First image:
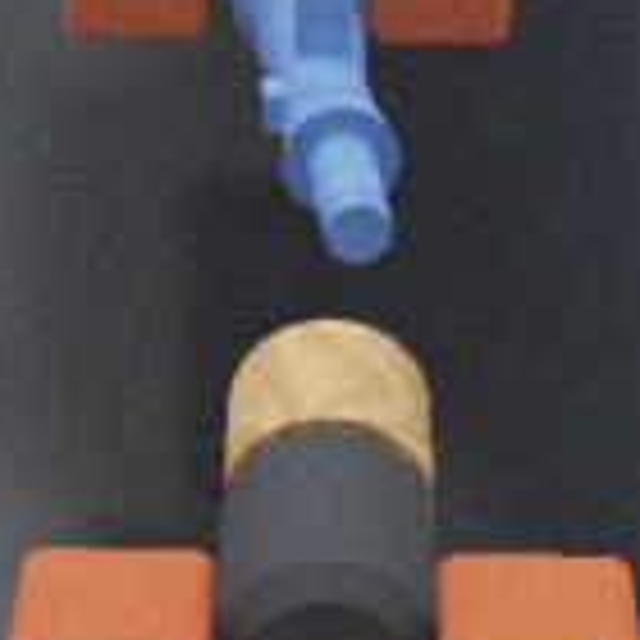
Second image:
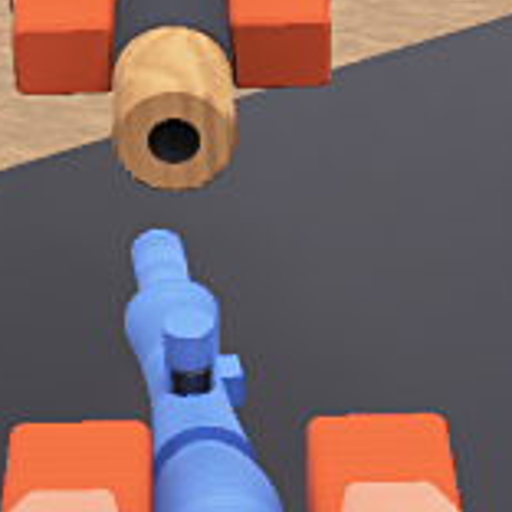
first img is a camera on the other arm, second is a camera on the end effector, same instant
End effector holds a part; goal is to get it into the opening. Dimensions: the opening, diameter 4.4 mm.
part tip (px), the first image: x=358, y=233
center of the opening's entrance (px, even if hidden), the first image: x=329, y=404
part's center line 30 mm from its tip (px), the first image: x=305, y=18
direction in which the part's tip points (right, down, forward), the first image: [0.11, 0.50, -0.86]
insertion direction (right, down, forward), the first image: [0.00, 0.50, -0.87]
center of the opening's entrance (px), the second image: x=174, y=141
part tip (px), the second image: x=156, y=250
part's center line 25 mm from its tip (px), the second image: x=200, y=454
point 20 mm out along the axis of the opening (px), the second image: x=177, y=279
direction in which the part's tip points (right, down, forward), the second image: [-0.15, -0.55, 0.82]
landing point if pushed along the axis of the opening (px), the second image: x=155, y=131
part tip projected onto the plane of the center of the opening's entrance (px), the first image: x=358, y=388
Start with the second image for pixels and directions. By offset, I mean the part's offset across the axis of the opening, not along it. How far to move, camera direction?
1 mm away from the camera.
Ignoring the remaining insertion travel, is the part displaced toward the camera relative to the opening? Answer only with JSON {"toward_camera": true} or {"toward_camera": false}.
{"toward_camera": true}
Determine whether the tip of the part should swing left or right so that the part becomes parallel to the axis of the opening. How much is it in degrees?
right, 6°
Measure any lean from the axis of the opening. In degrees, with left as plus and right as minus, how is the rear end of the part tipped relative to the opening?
-6°
